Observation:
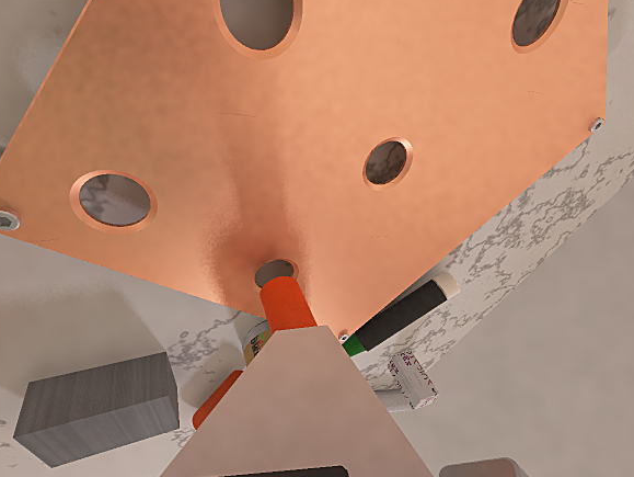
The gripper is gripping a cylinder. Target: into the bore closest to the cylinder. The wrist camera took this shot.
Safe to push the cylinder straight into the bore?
Yes. It's lined up and straight, so push it straight in.
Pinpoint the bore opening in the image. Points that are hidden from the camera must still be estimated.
[275, 277]
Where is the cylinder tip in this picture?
[279, 290]
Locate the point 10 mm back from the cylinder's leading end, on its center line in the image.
[287, 311]
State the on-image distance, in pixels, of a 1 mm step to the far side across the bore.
1.7
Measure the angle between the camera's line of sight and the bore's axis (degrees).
48
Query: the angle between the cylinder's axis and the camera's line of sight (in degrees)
50
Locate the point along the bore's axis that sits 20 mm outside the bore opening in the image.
[291, 316]
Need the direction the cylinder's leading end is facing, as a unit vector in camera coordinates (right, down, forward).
[-0.36, -0.64, 0.67]
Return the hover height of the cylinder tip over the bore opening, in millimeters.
7
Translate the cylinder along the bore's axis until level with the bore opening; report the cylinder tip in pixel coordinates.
[274, 277]
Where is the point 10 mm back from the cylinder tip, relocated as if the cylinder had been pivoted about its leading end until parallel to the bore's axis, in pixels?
[287, 311]
